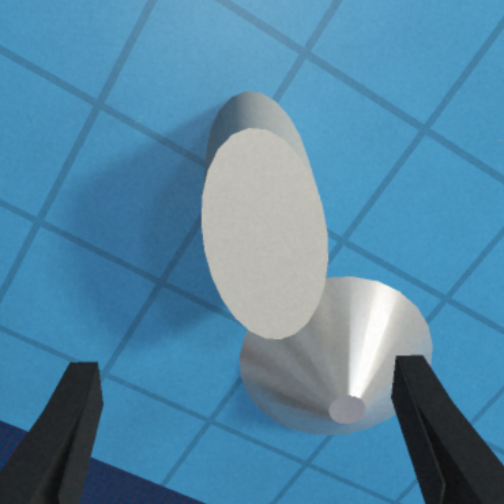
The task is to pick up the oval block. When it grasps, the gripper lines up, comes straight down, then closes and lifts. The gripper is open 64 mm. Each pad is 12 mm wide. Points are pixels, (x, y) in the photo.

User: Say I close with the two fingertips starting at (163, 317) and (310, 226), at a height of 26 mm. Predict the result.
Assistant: A finger hits the oval block on the way in.
